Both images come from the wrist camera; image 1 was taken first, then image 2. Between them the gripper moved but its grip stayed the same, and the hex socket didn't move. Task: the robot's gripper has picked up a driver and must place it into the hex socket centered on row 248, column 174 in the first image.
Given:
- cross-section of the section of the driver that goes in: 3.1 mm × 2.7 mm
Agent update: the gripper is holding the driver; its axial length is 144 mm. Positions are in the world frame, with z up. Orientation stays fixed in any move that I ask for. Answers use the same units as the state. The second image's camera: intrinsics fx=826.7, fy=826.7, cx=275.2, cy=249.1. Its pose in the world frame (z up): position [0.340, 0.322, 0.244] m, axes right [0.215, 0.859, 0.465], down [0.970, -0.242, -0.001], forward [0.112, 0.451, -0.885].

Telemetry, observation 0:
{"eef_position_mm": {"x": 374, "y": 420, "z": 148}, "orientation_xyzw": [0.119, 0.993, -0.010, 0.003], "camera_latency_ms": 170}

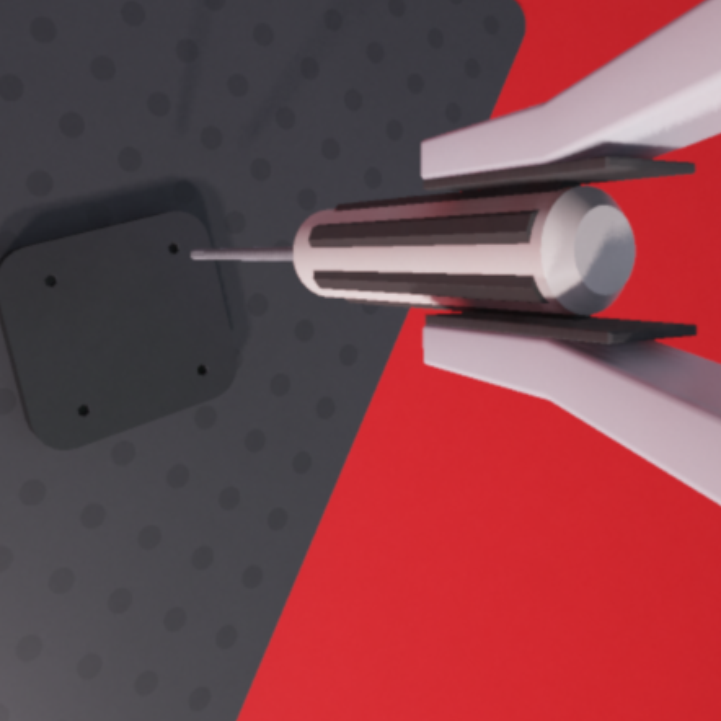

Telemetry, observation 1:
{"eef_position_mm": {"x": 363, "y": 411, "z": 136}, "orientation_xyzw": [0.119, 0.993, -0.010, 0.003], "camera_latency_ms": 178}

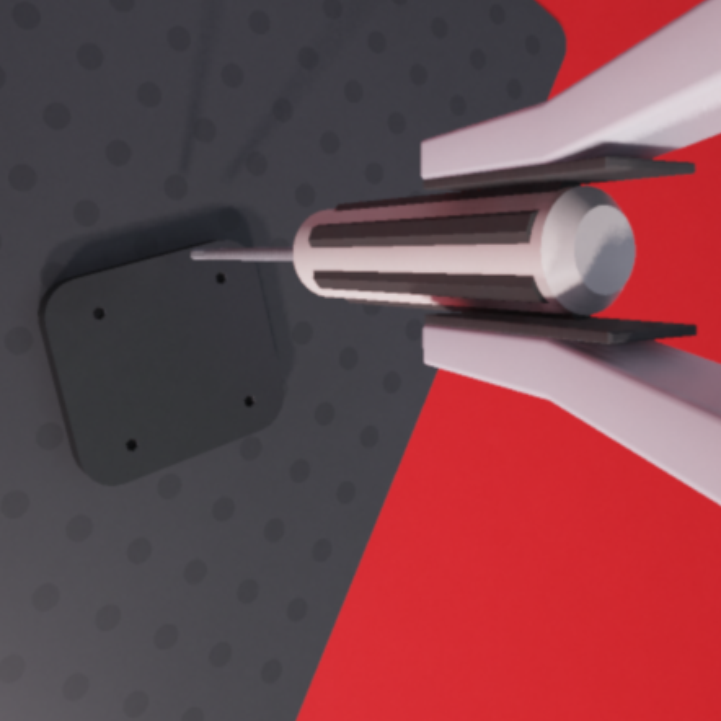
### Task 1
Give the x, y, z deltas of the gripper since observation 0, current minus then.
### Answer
{"x": -11, "y": -9, "z": -12}
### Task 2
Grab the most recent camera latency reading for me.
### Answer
178 ms
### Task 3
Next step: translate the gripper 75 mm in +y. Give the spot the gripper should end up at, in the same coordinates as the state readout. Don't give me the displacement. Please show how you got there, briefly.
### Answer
Now at {"x": 363, "y": 411, "z": 136}
Move by {"x": 0, "y": 75, "z": 0}
x: 363 + 0 = 363
y: 411 + 75 = 486
z: 136 + 0 = 136
Answer: {"x": 363, "y": 486, "z": 136}
